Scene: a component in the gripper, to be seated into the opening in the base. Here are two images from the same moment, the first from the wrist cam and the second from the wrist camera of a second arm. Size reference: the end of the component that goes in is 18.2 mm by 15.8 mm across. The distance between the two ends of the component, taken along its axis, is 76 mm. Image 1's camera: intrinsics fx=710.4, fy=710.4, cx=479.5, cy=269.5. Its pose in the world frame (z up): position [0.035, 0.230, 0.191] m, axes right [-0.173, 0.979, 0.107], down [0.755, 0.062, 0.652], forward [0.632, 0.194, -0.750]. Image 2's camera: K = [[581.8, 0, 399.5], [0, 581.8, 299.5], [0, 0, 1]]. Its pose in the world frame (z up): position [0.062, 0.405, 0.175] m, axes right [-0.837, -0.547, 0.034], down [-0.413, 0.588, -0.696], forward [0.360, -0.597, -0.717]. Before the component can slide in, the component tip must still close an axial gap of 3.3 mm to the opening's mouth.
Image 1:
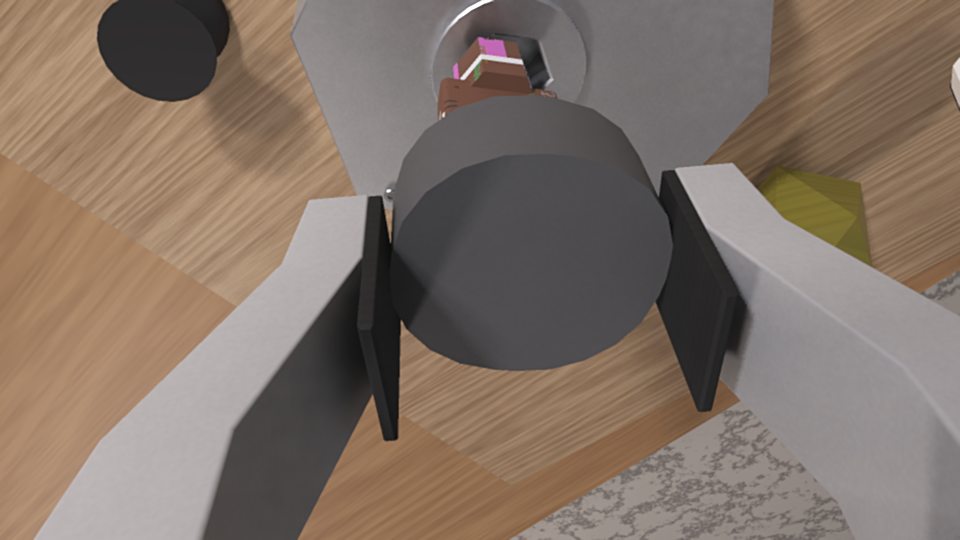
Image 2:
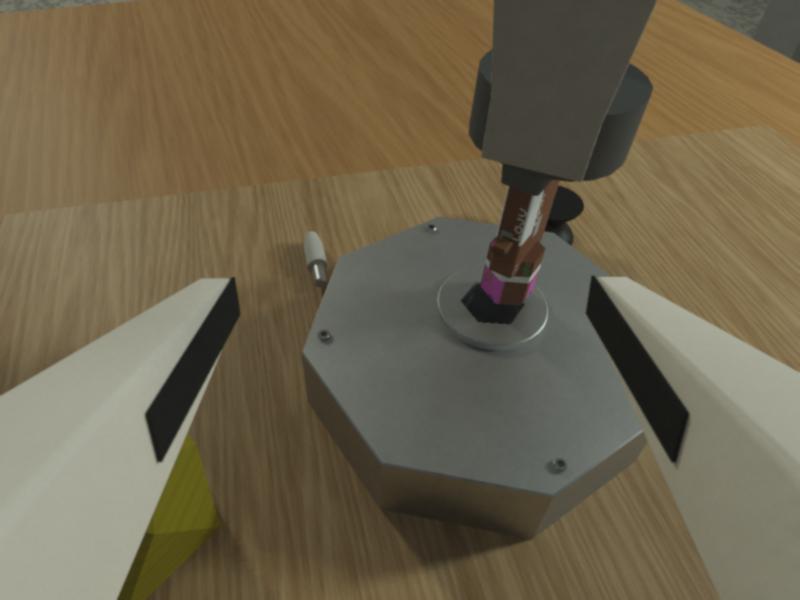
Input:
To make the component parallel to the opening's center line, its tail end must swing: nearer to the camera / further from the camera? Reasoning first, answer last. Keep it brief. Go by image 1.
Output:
Tip at [491, 70]
50 mm back along its center line: [513, 185]
If it were straight, that would be at [523, 190]
The difference has a component of 7.7 px nearer to the camera
At about 4.45 px/mm, that's 7.7 / 4.45 = 1.7 mm
Its tail end leans asin(1.7 / 50) = 2° that way, so its tip points further from the camera
=> further

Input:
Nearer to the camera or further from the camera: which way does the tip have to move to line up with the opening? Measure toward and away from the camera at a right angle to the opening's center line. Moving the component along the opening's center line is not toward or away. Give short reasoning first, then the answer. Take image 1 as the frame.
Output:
Image 1: tip at [491, 70], opening at [509, 74]
Image 2: tip at [505, 289], opening at [492, 302]
Let g be the gap along the axis, d the offset away from image 1's camera, and s the offset to the right in image 1
s ≈ -3.9 mm
In image 1 it looks -2.2 mm out along the axis: 0.45 g + 0.89 d + 0.02 s = -2.2
In image 2 it looks 5.5 mm out along the axis: 0.71 g - 0.1 d - 0.7 s = 5.5
Solving: g = 3.3 mm, d = -4.1 mm
=> further

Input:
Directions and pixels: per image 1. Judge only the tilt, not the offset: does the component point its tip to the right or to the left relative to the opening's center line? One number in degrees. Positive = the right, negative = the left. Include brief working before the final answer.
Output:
Tip at [491, 70]
50 mm back along its center line: [513, 185]
If it were straight, that would be at [523, 190]
The difference has a component of 8.2 px to the left
At about 5.46 px/mm, that's 8.2 / 5.46 = 1.5 mm
Its tail end leans asin(1.5 / 50) = 2° that way, so its tip points to the right
=> 2

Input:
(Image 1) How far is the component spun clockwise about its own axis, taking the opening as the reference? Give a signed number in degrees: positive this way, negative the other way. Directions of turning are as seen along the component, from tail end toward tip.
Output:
0
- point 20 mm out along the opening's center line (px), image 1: [521, 114]
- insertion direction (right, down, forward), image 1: [-0.11, -0.65, 0.75]
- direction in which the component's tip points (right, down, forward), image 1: [-0.07, -0.64, 0.77]
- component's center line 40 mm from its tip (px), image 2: [532, 192]
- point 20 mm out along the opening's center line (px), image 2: [501, 259]
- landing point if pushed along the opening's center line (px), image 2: [504, 296]
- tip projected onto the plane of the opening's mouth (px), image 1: [489, 64]

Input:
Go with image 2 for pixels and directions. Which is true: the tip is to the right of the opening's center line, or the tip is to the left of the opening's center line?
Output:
right

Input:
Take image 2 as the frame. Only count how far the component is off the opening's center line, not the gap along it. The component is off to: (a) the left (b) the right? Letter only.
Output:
b
